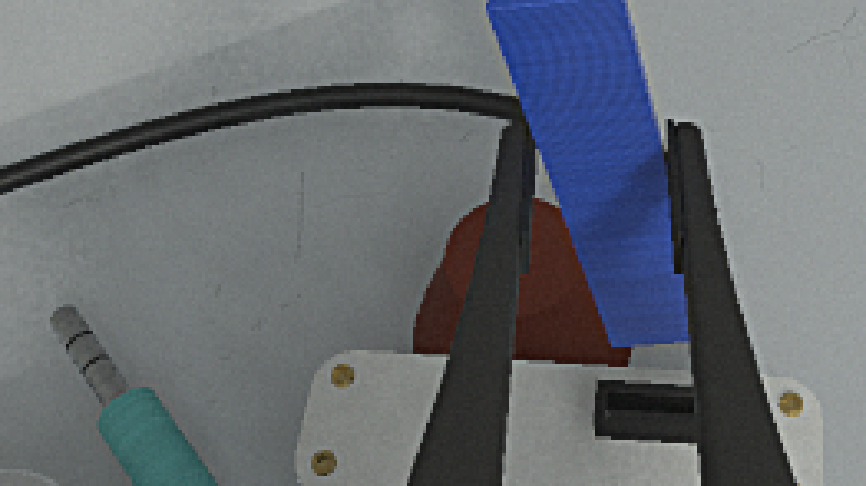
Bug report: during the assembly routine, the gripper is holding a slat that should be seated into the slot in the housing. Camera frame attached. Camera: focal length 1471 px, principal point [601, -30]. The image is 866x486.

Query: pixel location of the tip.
[661, 337]

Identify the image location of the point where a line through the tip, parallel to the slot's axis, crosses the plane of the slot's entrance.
[660, 407]

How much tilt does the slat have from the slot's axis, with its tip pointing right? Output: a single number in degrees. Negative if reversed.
+9

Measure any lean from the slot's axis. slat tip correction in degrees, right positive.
-9

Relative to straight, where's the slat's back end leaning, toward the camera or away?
It's leaning toward the camera.

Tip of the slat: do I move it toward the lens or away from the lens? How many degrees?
Toward the lens, 3°

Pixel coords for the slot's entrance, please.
[654, 401]

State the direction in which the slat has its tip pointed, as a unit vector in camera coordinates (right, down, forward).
[0.17, 0.64, 0.75]

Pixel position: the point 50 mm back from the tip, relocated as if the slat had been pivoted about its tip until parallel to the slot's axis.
[665, 157]

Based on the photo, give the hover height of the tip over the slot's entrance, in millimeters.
25 mm

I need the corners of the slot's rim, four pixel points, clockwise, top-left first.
[607, 390], [702, 396], [702, 413], [606, 407]
